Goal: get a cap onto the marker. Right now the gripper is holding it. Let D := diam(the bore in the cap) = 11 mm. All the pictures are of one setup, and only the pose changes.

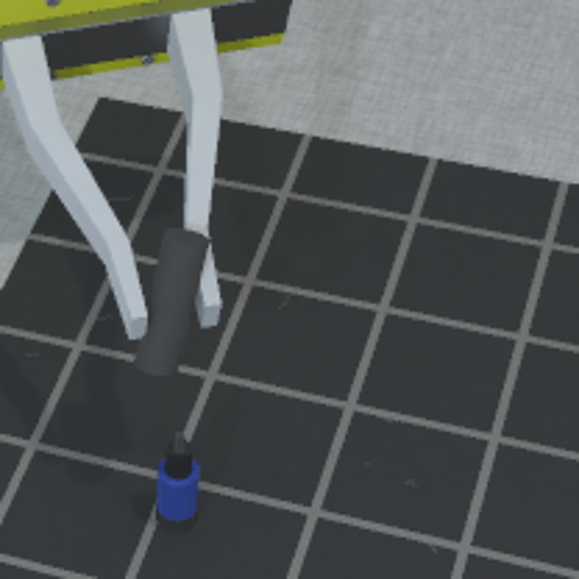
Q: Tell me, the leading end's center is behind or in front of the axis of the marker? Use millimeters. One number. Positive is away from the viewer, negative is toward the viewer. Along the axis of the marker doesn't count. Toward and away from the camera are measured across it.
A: 7.5
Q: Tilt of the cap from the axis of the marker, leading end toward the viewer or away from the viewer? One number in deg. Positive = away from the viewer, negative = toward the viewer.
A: -23
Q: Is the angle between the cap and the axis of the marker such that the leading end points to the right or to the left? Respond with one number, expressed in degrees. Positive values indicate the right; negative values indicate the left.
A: -11
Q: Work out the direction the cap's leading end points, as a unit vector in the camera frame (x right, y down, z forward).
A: [-0.17, 0.84, 0.51]

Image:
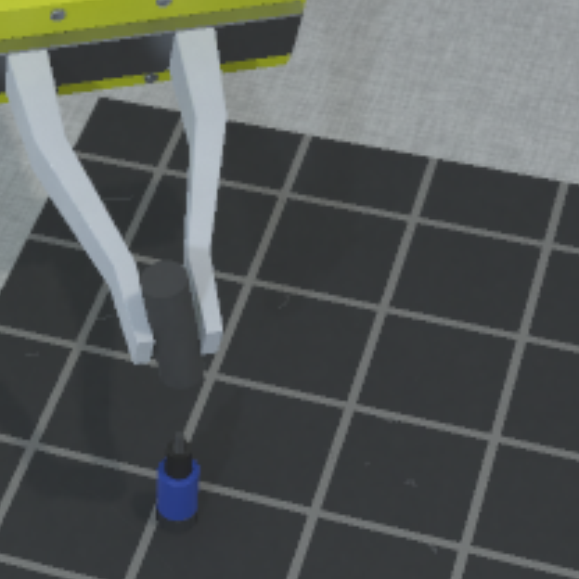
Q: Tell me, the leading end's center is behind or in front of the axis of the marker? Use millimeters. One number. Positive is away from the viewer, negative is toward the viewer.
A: -0.2
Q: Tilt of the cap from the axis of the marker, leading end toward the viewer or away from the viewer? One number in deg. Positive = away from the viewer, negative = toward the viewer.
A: 6
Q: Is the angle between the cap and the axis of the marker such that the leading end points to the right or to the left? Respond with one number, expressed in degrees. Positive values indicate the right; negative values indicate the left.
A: 8
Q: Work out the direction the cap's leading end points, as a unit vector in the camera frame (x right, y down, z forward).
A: [0.22, 0.52, 0.83]

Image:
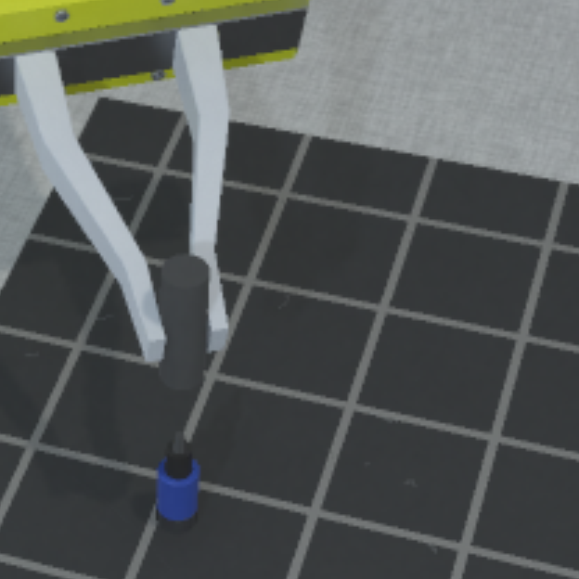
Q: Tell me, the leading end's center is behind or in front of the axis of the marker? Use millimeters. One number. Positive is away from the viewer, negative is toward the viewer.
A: 0.0
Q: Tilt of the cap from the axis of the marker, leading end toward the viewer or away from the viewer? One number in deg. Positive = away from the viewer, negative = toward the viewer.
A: 0
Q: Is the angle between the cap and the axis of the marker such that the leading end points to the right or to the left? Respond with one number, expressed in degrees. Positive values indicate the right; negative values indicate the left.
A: 0
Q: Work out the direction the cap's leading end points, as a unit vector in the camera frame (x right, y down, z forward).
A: [0.07, 0.60, 0.80]

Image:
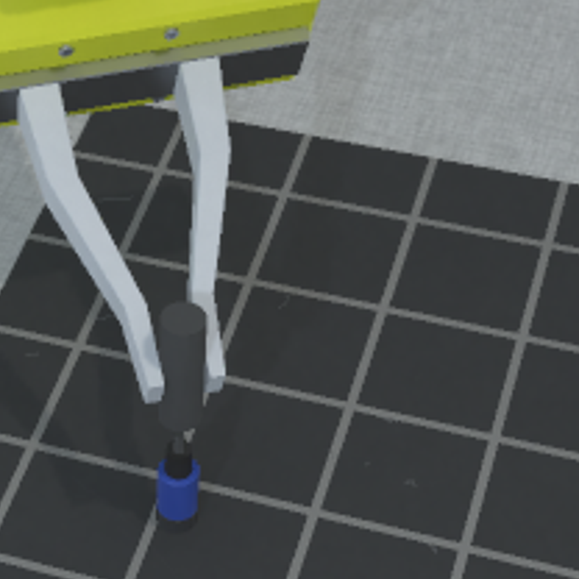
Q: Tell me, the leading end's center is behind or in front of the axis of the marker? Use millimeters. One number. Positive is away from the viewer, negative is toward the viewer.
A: 0.2
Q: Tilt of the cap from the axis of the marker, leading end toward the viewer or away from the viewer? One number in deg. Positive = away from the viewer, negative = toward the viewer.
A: 0
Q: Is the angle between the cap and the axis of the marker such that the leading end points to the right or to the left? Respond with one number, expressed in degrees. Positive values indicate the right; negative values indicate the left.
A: 0
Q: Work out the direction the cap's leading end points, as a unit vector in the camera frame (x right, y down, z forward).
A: [0.07, 0.60, 0.80]

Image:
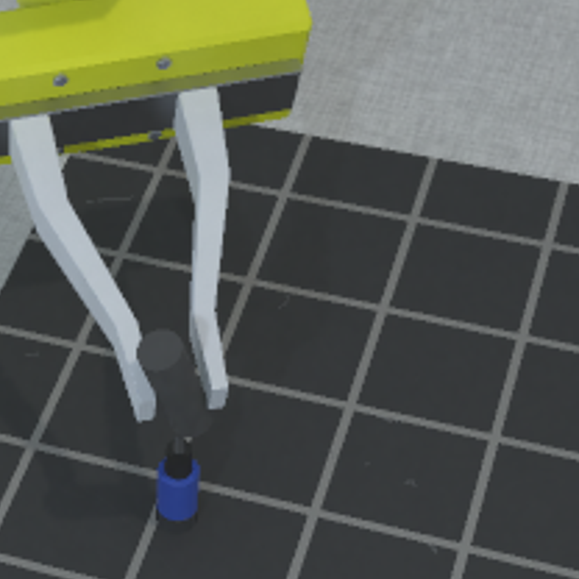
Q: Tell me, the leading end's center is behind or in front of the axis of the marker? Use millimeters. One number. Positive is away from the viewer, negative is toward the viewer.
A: -1.4
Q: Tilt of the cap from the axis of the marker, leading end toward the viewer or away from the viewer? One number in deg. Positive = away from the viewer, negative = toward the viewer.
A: 14
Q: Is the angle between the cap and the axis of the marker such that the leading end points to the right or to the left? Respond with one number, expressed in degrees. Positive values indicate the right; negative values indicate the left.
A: 14
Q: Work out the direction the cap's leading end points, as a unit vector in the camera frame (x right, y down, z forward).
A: [0.33, 0.39, 0.86]

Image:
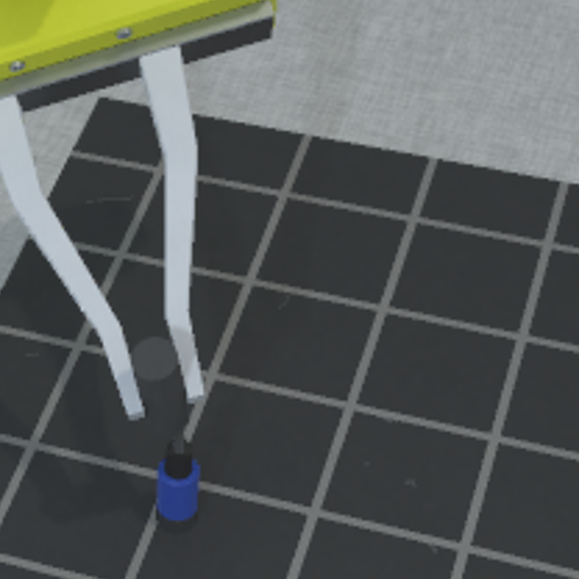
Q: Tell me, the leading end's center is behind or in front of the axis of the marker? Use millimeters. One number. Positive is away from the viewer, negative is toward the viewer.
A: 1.3
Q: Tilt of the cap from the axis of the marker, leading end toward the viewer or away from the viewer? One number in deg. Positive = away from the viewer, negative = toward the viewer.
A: 19
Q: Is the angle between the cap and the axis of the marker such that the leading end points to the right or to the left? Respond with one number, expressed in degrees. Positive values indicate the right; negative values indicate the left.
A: 6
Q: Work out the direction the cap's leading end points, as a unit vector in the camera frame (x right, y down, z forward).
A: [0.20, 0.31, 0.93]

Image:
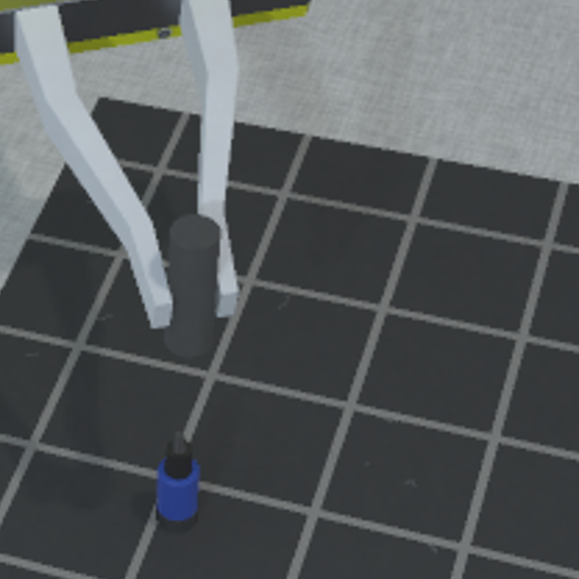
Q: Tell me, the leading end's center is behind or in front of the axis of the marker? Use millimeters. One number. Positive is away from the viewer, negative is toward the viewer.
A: -8.0
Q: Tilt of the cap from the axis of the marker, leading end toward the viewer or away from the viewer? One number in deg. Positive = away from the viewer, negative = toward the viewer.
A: 1
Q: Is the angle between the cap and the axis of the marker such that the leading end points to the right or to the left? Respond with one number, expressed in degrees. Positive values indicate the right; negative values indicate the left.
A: -1
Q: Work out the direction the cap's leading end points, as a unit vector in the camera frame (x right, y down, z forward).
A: [0.05, 0.59, 0.81]

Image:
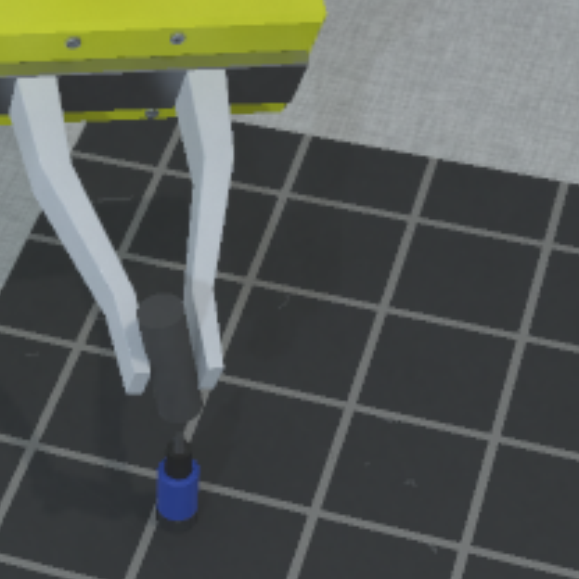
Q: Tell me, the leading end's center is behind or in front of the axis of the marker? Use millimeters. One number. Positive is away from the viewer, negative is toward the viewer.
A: -5.5
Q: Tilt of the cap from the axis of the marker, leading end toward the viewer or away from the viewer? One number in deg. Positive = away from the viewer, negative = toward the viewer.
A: 2
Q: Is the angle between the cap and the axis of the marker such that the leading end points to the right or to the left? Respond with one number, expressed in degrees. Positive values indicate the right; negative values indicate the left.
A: 9
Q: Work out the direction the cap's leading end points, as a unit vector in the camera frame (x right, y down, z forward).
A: [0.23, 0.57, 0.79]
